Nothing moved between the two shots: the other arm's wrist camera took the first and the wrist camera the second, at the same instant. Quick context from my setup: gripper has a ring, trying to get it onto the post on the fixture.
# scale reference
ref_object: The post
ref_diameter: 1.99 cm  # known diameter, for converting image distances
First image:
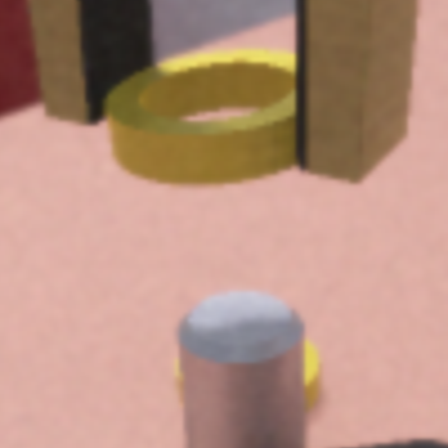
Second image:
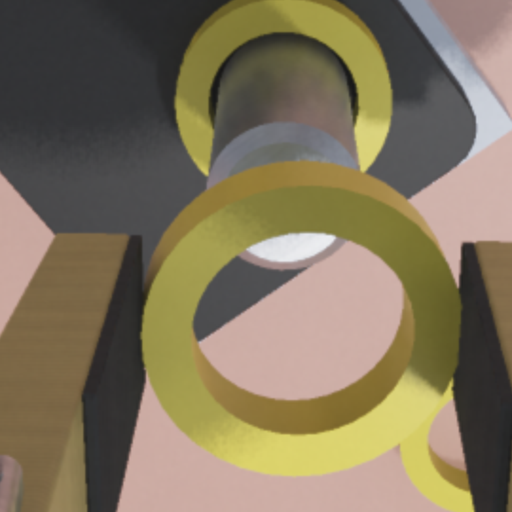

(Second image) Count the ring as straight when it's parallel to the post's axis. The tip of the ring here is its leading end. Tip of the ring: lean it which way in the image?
Right
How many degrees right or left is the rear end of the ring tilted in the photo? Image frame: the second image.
4° right.
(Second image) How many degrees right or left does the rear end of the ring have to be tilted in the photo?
4° left.
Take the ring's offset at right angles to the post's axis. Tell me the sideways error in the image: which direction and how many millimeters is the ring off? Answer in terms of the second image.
Right, 1.2 mm
